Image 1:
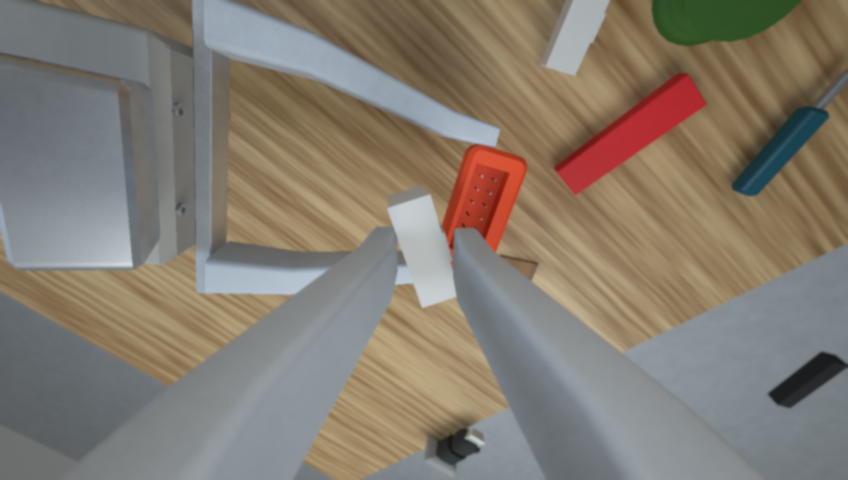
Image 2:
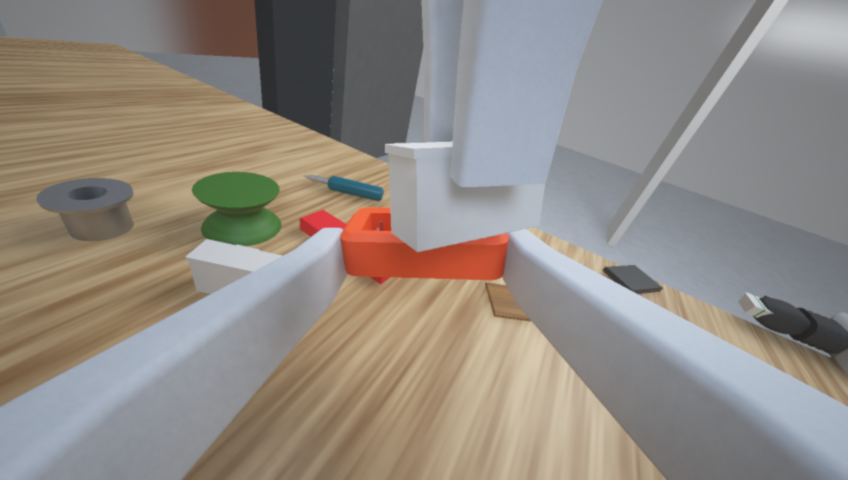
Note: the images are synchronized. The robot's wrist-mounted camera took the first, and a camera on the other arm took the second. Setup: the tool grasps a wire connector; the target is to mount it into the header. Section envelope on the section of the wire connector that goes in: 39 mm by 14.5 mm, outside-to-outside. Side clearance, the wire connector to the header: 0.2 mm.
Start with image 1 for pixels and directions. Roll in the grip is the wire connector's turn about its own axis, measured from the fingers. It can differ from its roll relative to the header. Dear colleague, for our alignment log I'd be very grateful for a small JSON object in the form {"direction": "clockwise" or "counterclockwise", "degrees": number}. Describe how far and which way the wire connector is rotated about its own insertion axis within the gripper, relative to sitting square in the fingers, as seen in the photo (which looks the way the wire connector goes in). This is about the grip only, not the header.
{"direction": "counterclockwise", "degrees": 17.6}
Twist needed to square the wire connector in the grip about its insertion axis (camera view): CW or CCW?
CW
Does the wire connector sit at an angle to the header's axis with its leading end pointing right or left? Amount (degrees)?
Left, 7.2°
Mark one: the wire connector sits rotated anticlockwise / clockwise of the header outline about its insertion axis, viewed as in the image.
anticlockwise
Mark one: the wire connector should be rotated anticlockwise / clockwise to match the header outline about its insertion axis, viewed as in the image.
clockwise
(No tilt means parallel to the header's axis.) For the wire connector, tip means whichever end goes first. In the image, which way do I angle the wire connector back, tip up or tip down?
Tip down
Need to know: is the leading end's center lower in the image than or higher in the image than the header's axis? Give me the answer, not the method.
Lower
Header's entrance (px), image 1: (478, 211)
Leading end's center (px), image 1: (419, 234)
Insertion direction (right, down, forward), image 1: [0.01, -0.30, 0.95]
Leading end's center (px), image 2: (467, 230)
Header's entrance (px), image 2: (420, 222)
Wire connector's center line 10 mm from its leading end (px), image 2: (469, 193)
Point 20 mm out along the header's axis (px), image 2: (420, 165)
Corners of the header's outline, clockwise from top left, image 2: (370, 212), (475, 214), (479, 232), (360, 230)
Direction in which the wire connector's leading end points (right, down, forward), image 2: [0.00, 0.93, 0.36]
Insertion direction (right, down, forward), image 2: [0.01, 0.88, 0.48]
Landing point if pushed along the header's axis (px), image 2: (466, 256)
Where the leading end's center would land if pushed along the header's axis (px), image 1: (419, 228)
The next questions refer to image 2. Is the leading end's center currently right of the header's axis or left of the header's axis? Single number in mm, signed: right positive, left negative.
14
